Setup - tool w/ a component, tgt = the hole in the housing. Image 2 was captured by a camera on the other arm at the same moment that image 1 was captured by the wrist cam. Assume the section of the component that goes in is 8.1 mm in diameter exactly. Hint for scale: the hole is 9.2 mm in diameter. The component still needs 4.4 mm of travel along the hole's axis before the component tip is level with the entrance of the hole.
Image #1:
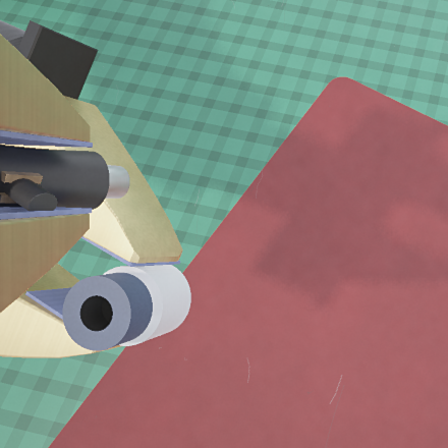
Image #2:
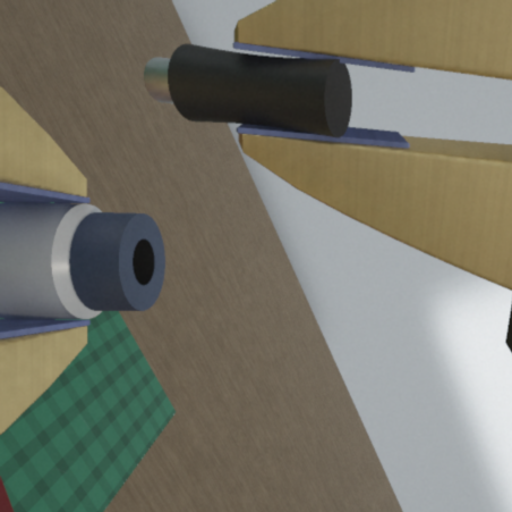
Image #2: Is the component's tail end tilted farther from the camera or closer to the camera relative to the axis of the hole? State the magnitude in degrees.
15° closer
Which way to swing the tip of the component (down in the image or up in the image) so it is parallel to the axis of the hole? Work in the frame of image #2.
Down
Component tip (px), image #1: [119, 182]
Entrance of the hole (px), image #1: [96, 313]
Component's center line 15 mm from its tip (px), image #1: [49, 178]
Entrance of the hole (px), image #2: [144, 262]
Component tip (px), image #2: [158, 80]
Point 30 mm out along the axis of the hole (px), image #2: [303, 263]
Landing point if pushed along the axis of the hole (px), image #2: [133, 78]
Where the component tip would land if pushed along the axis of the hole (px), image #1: [132, 183]
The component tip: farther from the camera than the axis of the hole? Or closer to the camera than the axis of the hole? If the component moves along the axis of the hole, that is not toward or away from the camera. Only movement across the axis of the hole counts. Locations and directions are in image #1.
Closer
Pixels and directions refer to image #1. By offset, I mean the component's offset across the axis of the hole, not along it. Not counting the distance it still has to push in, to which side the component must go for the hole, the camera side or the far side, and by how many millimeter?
To the far side, 12.5 mm.
